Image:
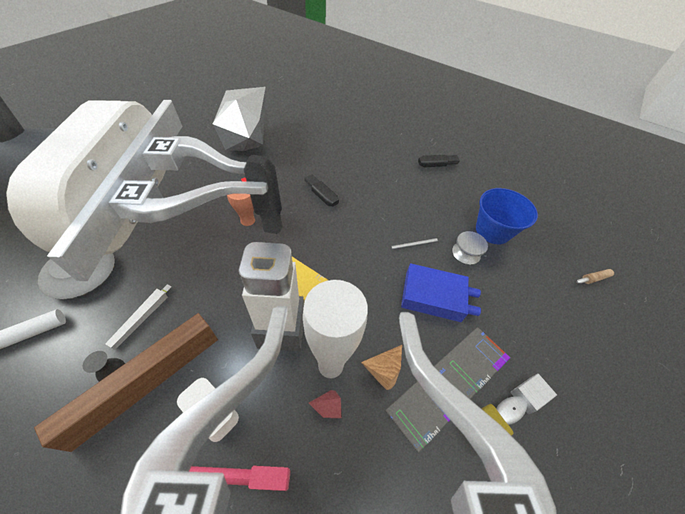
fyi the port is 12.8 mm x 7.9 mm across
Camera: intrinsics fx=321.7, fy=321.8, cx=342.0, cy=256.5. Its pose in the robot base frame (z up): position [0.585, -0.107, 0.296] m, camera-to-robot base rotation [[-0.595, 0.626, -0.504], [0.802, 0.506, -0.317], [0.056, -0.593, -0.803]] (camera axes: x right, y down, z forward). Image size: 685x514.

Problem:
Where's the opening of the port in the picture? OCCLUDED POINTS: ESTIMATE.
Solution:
[262, 263]
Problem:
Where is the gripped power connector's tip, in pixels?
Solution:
[272, 229]
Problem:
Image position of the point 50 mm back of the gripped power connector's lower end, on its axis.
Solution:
[259, 166]
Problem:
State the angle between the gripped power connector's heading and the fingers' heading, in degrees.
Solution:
91 degrees
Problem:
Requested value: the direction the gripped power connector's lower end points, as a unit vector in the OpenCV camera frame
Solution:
[-0.03, 0.61, 0.79]
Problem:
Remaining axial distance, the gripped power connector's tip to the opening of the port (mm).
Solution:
0.6 mm
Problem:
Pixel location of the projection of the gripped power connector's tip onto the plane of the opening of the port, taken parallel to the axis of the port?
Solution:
[272, 230]
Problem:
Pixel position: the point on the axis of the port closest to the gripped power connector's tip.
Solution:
[262, 263]
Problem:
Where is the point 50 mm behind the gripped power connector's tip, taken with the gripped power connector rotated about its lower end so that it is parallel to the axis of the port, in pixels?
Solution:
[261, 168]
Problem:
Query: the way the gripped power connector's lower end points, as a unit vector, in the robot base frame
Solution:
[0.00, 0.03, -1.00]
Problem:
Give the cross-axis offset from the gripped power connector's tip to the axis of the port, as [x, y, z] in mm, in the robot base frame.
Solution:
[23.7, 14.6, 0.0]
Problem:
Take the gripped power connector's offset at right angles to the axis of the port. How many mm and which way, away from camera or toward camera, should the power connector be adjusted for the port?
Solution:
25.9 mm toward the camera.
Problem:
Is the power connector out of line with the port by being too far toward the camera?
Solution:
No
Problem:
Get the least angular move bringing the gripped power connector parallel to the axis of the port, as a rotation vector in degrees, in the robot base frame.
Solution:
[-2, 0, 0]
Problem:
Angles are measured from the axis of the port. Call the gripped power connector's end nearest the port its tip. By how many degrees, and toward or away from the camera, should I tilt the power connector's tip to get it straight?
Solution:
2 degrees, away from the camera.
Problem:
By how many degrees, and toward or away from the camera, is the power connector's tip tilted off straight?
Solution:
2 degrees, toward the camera.
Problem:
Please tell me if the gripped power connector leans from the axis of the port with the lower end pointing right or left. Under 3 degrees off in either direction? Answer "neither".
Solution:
neither
